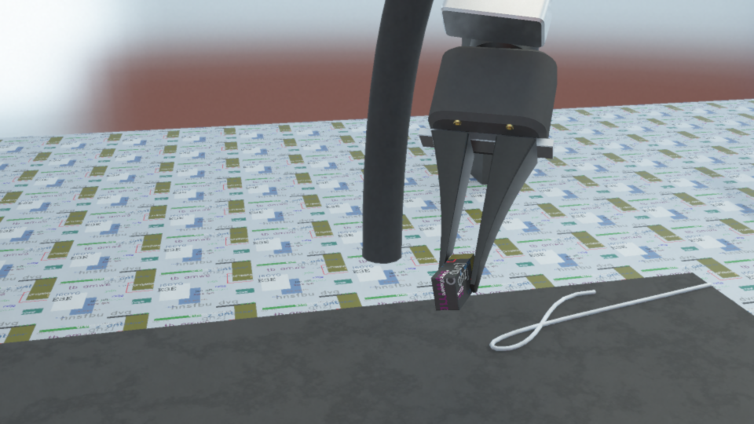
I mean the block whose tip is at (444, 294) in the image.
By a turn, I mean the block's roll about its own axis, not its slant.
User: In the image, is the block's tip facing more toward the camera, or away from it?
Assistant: Toward
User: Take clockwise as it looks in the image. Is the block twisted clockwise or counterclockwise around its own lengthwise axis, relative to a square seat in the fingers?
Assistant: Counterclockwise
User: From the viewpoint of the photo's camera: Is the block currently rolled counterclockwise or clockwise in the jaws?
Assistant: Counterclockwise
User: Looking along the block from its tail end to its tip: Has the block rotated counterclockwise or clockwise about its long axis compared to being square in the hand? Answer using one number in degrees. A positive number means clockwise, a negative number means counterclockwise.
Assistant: 12
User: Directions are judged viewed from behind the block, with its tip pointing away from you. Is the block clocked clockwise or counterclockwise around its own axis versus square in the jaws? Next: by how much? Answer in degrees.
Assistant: Clockwise, 12°
